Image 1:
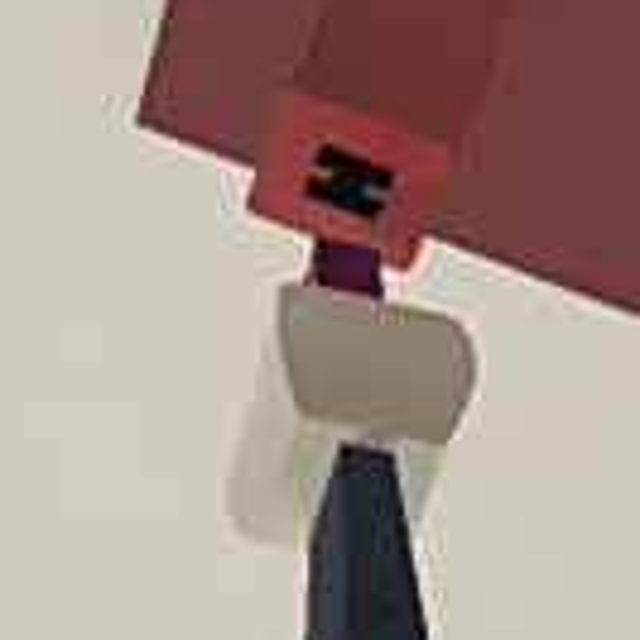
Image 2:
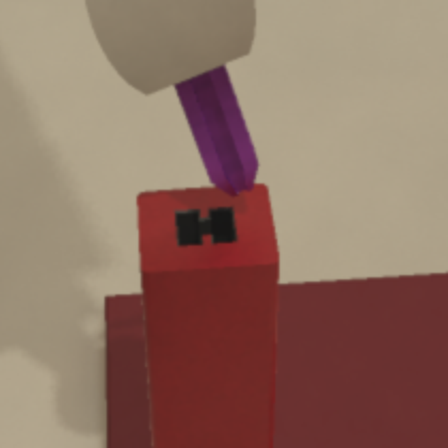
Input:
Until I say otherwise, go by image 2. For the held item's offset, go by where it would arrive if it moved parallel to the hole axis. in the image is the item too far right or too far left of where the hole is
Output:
too far right
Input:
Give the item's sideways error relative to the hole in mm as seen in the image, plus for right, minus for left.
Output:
+3.3 mm
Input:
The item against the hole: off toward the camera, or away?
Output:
away
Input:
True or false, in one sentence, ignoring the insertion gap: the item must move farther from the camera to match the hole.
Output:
False, it must not move farther from the camera.
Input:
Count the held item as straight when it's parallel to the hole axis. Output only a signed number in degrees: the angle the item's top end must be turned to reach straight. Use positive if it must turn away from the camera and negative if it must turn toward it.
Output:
-10.5
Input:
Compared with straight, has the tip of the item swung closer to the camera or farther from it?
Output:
closer
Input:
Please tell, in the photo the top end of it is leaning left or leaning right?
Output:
left
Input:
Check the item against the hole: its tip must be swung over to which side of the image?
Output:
Left
